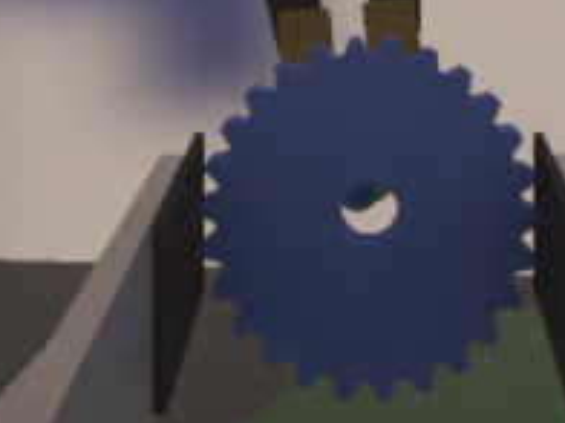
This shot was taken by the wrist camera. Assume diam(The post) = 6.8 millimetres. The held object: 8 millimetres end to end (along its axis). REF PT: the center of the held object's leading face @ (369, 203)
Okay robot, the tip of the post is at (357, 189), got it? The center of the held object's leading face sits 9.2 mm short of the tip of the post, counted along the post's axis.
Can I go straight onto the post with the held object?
Not yet. Swing the held object's rear end 6° toward the top of the picture, pivoting on its leading end. Shift the held object 2.1 mm to the left and 1.4 mm toward the top of the picture. Then slide it straight on.
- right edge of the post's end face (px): (371, 189)
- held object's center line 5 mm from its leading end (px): (369, 210)
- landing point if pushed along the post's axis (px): (371, 198)
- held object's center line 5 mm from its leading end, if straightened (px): (368, 206)
